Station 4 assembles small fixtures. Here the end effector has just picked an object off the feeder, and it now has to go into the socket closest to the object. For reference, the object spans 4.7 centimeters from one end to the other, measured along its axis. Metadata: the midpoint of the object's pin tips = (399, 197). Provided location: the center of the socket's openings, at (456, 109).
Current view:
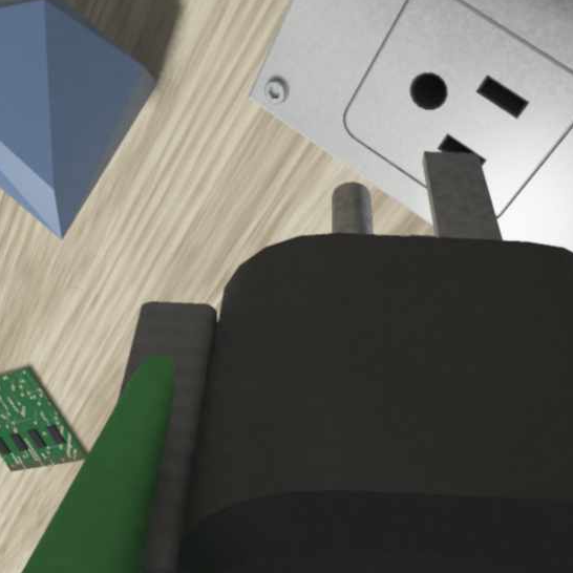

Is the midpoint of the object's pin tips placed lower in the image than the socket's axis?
No
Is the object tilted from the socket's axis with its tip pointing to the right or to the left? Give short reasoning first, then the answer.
Tip at (399, 197)
30 mm back along its center line: (424, 405)
If it were straight, that would be at (289, 330)
The difference has a component of 129.5 px to the right
At about 11.09 px/mm, that's 129.5 / 11.09 = 11.7 mm
Its tail end leans asin(11.7 / 30) = 23° that way, so its tip points to the left
Answer: Left
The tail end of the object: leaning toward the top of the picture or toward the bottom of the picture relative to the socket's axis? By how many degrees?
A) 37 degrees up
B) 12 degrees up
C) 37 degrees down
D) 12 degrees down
D
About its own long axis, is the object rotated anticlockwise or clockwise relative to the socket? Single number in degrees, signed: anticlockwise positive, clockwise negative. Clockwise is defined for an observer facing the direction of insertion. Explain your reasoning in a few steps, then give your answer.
Across its tip, its midline runs from (332, 194) to (466, 199)
Matched to the socket, that would run from (338, 173) to (457, 219)
So it's rolled about 22° anticlockwise
Answer: 22
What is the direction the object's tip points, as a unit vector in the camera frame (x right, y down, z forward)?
[0.03, -0.62, 0.78]
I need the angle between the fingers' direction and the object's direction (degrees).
6 degrees
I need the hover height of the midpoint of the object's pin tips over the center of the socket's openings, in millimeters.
42.2 mm
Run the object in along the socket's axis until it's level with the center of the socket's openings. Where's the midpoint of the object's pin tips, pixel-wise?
(478, 101)
